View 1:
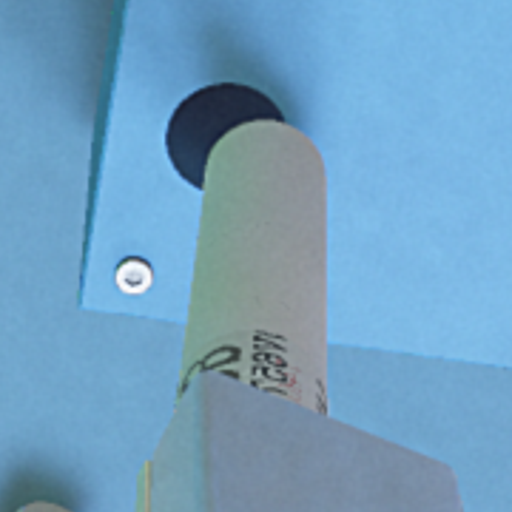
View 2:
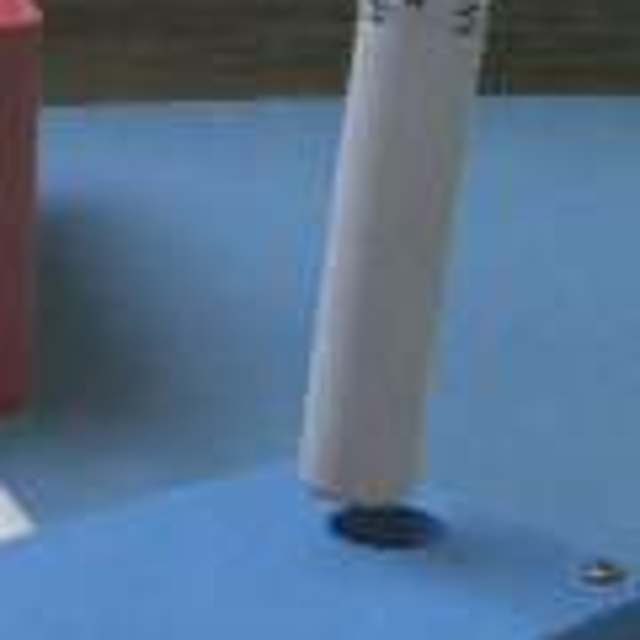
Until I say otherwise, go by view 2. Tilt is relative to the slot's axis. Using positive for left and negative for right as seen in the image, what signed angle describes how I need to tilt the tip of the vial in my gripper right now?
-4°
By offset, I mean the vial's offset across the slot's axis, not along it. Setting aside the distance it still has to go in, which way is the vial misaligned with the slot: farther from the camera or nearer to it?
Nearer
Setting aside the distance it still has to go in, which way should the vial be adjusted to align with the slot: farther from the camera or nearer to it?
Farther
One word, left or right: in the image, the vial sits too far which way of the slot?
left
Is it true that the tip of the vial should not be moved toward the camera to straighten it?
Yes
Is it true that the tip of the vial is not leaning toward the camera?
No
